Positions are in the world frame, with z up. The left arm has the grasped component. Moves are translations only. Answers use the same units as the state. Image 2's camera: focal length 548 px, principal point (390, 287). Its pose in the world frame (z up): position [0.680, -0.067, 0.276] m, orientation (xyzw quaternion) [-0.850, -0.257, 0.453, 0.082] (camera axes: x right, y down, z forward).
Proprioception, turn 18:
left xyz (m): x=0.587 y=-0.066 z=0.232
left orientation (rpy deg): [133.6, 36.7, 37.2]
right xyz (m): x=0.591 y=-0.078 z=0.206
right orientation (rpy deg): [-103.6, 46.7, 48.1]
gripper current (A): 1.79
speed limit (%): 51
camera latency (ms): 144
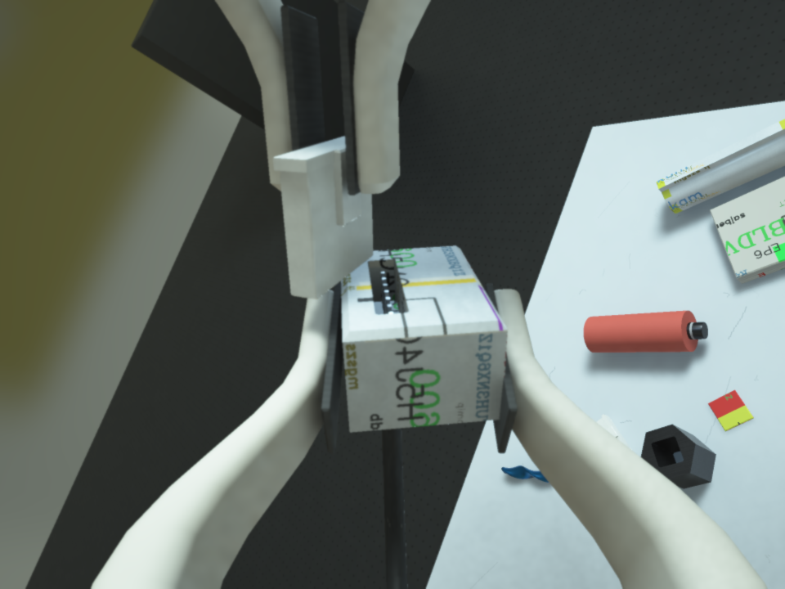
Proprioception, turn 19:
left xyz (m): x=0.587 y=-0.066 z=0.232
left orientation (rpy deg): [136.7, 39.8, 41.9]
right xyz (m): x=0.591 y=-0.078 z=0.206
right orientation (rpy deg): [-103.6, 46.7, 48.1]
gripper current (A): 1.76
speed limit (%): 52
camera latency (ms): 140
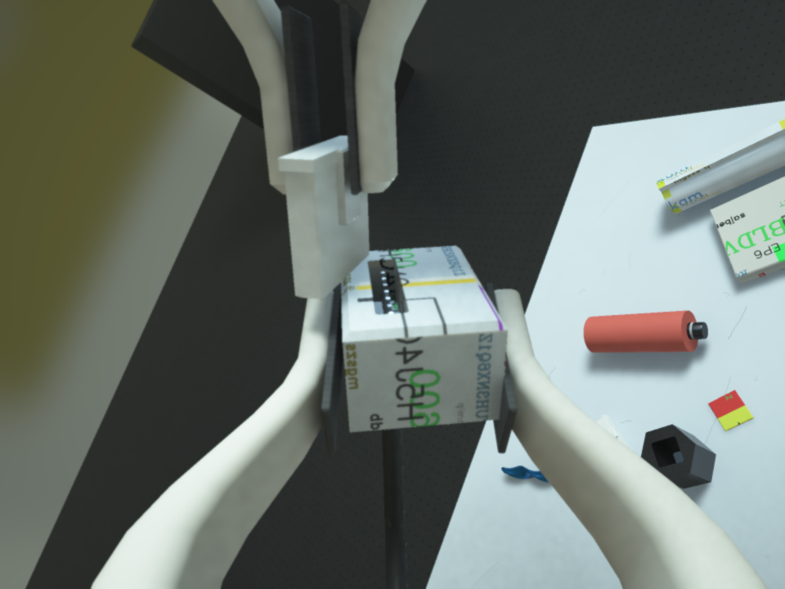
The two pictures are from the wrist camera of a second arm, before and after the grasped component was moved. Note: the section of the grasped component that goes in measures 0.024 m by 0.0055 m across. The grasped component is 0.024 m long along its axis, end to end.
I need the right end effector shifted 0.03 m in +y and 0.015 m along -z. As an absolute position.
x=0.591 y=-0.048 z=0.191

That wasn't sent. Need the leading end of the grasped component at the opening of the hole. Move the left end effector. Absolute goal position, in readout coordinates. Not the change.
x=0.594 y=-0.062 z=0.226

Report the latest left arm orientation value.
[136.7, 39.8, 41.9]
